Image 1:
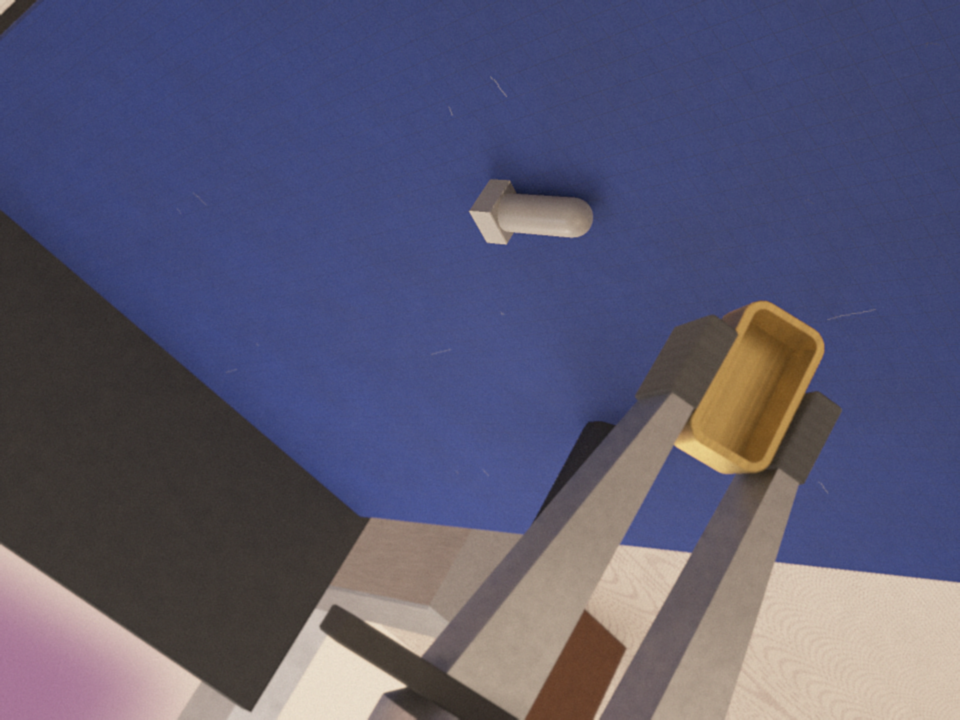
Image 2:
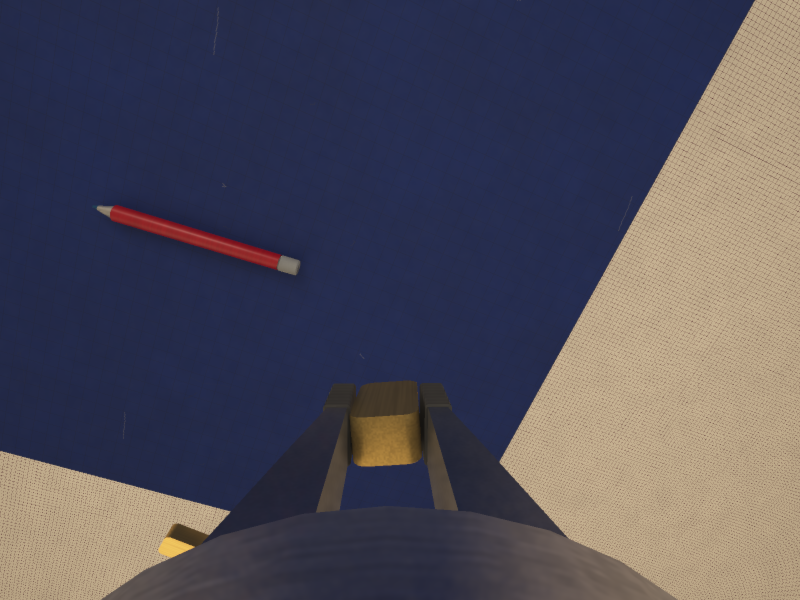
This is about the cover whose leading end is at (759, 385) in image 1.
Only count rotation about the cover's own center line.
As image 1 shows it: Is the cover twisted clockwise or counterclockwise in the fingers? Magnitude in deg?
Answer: Counterclockwise, 3°

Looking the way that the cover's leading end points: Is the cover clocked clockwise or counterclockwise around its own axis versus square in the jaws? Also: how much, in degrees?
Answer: Clockwise, 3°
